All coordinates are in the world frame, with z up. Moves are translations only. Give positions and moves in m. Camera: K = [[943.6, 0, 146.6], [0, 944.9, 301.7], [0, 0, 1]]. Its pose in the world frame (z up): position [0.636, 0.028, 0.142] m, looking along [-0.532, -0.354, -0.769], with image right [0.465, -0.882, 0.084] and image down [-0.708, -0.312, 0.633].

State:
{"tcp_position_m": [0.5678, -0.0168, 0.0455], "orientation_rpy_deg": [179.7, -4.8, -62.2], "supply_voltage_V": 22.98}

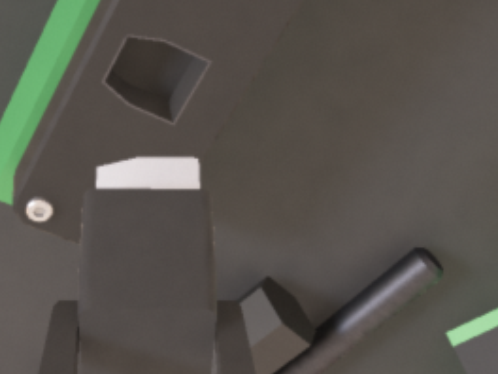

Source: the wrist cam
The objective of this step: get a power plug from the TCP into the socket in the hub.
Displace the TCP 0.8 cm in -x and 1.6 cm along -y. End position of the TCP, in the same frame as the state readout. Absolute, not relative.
[0.5598, -0.0328, 0.0455]

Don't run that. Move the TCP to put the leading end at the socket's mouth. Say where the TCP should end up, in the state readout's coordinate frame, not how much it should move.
[0.5701, -0.0204, 0.0092]
